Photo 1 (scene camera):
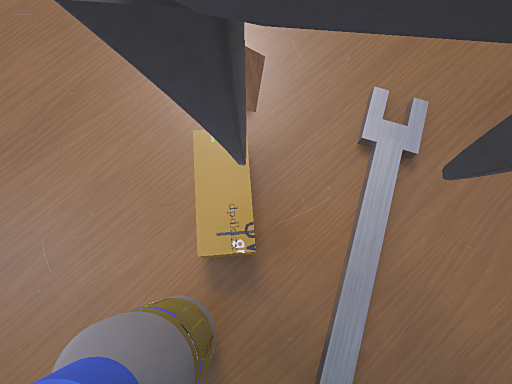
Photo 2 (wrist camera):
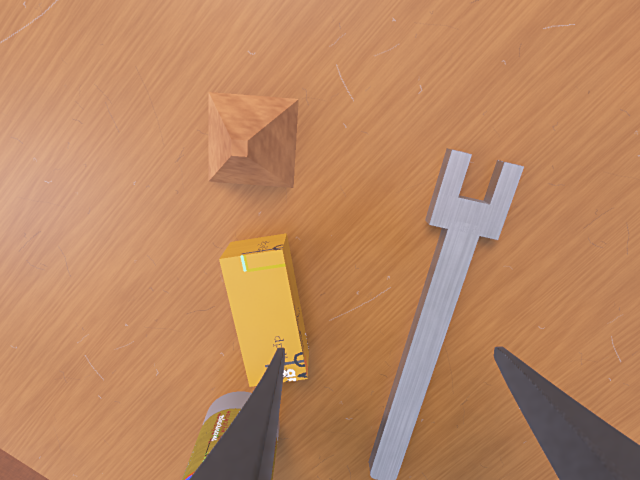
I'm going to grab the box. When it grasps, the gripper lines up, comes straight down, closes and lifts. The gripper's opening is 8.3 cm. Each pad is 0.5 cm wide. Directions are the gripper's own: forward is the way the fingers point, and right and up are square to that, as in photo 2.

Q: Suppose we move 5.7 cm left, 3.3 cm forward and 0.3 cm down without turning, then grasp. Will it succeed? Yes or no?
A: No
